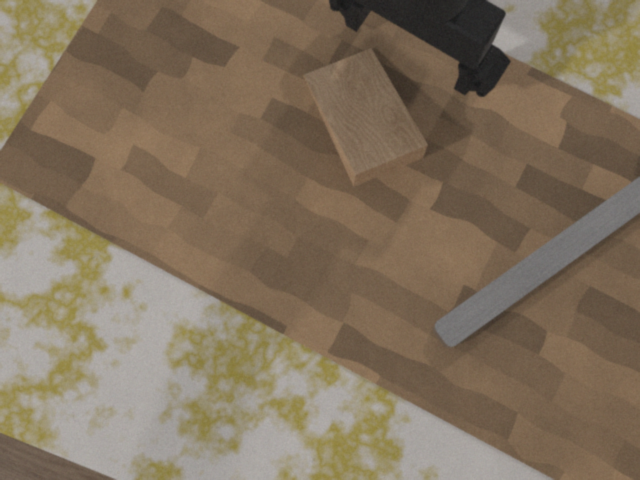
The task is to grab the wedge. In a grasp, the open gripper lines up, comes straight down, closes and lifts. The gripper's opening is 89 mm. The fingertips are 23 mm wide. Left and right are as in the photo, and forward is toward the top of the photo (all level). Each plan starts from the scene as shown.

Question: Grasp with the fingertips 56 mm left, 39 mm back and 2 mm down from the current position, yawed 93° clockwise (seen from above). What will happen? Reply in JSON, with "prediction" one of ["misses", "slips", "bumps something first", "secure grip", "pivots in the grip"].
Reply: {"prediction": "slips"}

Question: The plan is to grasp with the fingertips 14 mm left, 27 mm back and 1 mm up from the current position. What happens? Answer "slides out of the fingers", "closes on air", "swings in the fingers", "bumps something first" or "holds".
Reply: slides out of the fingers

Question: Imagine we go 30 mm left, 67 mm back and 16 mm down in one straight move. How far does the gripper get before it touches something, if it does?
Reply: About 33 mm
